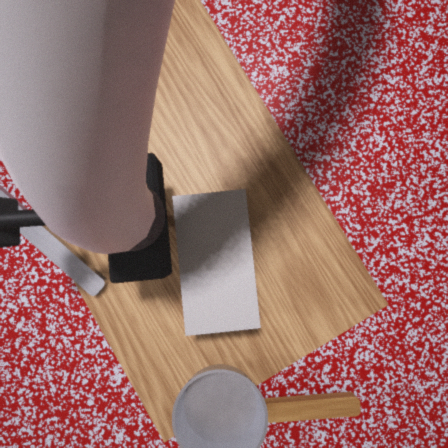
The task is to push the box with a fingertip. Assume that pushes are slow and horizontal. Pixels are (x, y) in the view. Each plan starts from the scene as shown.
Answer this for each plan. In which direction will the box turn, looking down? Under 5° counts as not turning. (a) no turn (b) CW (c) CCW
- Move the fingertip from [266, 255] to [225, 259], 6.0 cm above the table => a
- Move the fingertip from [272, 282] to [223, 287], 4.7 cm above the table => b
